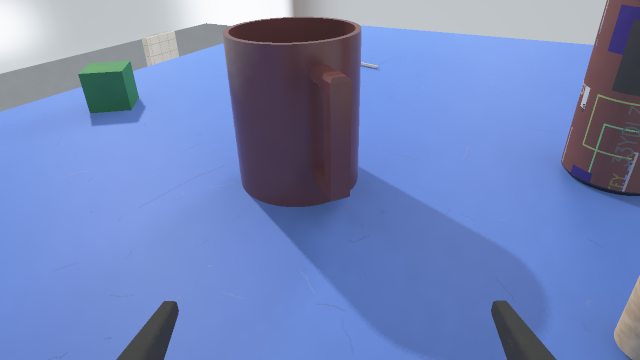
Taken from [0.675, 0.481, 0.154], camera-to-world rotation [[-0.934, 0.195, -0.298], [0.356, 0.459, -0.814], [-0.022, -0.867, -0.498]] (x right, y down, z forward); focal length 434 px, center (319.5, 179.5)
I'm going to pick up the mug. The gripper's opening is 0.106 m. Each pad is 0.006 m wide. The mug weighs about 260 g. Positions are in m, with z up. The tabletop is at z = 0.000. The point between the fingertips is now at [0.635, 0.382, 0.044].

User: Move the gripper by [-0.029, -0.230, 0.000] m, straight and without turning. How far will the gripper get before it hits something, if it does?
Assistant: About 0.155 m
